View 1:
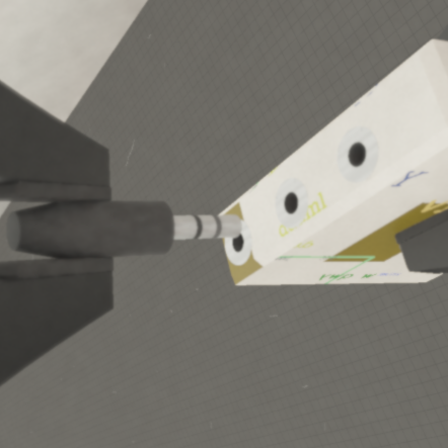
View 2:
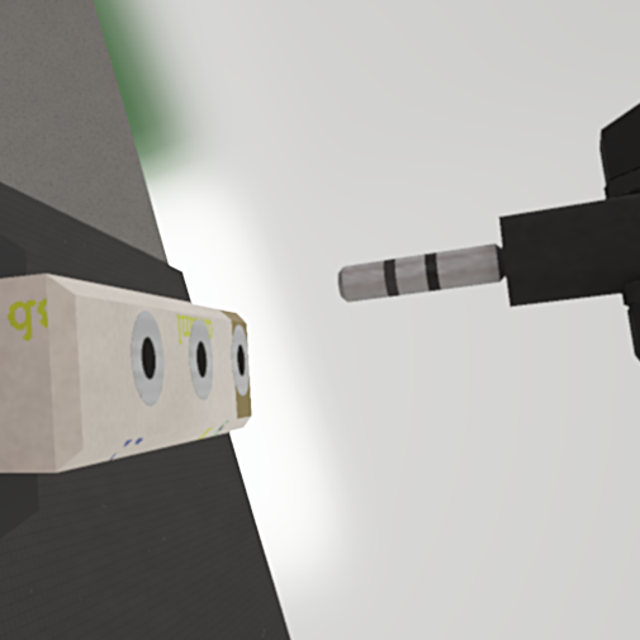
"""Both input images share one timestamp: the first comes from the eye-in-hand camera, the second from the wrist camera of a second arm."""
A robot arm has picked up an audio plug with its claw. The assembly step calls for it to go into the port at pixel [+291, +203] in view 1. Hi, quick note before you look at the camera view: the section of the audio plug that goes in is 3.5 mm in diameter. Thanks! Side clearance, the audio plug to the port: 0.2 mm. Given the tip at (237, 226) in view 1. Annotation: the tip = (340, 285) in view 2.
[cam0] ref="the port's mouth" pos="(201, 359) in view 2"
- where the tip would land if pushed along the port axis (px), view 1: (313, 227)
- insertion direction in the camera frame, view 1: [0.91, 0.02, 0.40]
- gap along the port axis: 14.9 mm
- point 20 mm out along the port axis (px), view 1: (190, 199)
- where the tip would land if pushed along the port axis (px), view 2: (188, 299)
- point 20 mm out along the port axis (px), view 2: (404, 346)
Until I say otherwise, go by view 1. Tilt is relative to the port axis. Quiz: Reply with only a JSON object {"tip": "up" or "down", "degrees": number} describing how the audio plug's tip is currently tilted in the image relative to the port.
{"tip": "up", "degrees": 2.1}
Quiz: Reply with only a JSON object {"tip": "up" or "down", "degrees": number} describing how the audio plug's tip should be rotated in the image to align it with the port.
{"tip": "down", "degrees": 2.1}
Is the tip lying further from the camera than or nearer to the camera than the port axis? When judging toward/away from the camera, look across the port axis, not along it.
nearer
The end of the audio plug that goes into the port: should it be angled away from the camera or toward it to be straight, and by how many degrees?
Toward the camera, 2.1°
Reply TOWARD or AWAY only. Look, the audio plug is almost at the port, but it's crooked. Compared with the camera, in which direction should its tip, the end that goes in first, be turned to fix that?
TOWARD
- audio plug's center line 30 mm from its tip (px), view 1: (60, 230)
